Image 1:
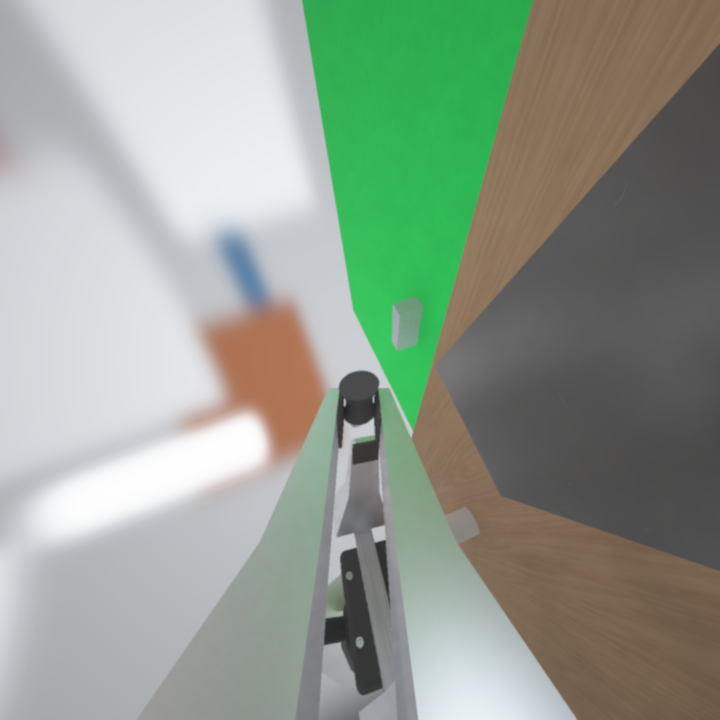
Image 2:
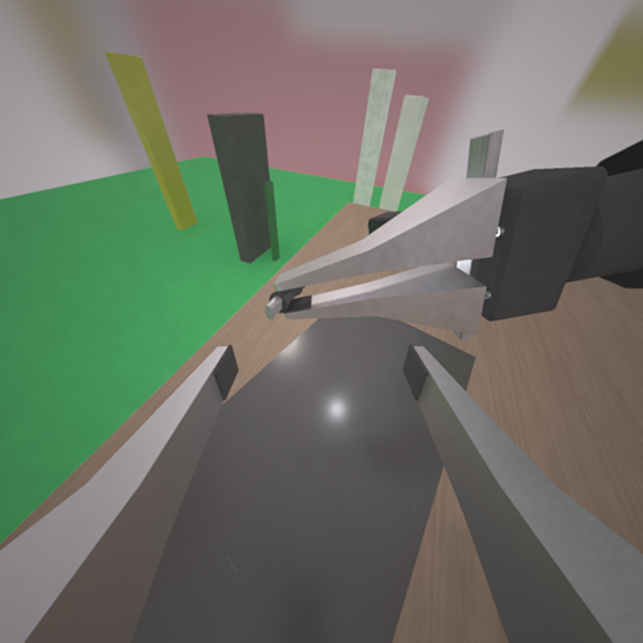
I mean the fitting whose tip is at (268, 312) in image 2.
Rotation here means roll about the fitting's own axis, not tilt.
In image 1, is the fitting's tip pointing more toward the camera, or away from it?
Away
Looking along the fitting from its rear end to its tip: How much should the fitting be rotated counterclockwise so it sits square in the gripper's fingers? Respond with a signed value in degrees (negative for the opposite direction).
-20
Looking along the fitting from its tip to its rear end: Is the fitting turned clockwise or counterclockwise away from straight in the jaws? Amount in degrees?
Clockwise, 20°
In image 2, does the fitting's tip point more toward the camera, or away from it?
Toward
